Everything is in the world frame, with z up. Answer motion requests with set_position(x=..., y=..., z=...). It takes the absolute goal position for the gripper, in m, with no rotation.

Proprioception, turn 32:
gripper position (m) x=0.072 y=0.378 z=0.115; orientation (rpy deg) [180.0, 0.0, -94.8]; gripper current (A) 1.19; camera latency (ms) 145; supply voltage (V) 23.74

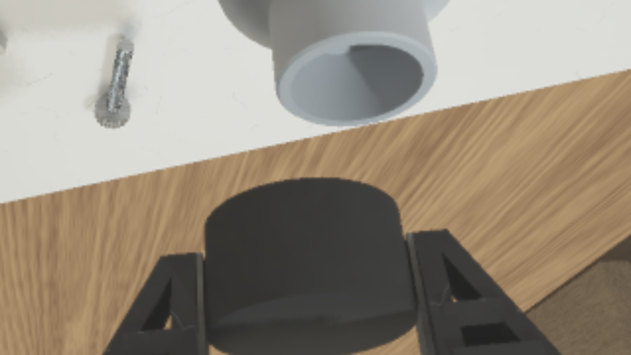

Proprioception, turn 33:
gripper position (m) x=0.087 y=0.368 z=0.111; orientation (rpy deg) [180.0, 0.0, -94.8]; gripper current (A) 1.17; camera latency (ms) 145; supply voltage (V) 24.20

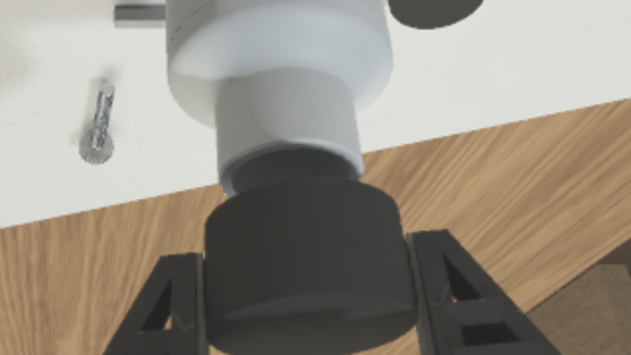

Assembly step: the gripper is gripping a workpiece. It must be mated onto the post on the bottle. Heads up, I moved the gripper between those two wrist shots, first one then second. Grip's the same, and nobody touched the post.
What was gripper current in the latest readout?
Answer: 1.17 A
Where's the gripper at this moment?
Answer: x=0.087 y=0.368 z=0.111
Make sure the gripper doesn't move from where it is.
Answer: set_position(x=0.087, y=0.368, z=0.111)
